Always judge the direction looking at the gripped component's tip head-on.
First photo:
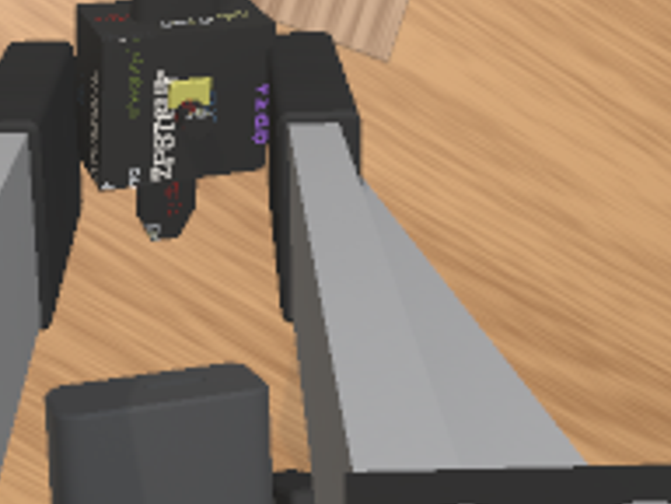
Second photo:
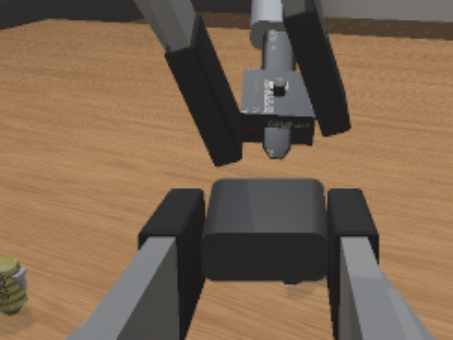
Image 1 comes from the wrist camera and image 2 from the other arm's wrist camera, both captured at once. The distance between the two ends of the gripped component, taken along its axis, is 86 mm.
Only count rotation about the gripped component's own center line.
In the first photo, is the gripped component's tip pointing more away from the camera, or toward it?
Away
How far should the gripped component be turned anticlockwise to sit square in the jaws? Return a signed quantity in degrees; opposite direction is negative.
21
